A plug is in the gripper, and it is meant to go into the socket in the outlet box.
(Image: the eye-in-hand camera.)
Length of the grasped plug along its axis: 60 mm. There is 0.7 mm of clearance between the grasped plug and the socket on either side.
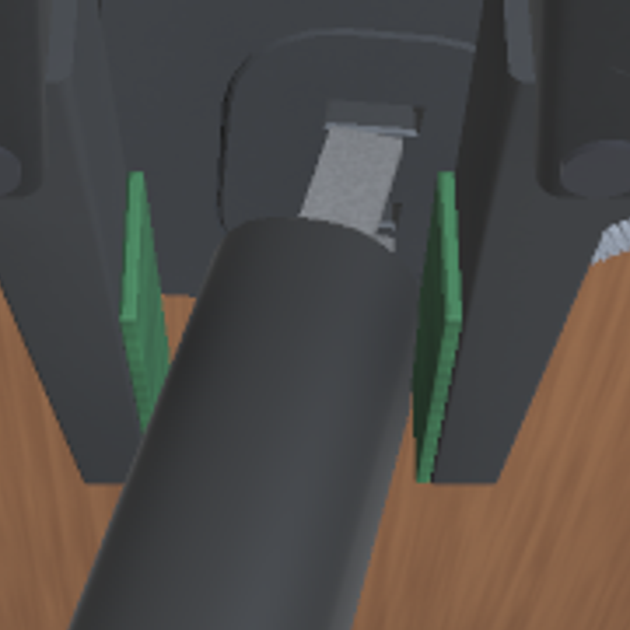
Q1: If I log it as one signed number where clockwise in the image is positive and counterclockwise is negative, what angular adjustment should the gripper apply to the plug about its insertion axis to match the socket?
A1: 6°

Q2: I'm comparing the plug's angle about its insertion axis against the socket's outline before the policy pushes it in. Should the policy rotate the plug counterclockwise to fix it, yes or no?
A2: No.

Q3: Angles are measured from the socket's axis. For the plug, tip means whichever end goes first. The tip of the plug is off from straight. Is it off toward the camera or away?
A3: away

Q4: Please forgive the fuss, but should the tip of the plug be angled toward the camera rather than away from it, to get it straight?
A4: Yes

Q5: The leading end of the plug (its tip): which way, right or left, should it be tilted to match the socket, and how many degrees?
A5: Left, 14°

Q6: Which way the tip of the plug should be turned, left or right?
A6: It should be turned to the left.

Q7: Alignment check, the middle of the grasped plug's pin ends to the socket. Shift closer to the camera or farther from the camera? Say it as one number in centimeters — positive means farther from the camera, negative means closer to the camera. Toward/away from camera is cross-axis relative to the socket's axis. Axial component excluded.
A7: 0.04

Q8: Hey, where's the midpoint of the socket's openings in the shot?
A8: (363, 167)

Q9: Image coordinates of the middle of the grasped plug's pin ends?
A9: (364, 186)

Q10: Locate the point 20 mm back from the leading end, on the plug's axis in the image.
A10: (309, 358)

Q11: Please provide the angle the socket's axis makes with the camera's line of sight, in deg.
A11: 48

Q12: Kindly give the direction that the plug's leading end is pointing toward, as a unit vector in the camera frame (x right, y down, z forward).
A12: [0.26, -0.77, 0.58]

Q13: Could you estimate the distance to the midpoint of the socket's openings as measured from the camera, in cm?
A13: 14.4 cm

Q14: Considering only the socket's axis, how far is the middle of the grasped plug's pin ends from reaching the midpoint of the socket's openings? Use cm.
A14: 0.27 cm

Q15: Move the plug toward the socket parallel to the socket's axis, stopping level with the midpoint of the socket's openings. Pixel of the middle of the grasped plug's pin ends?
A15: (364, 164)
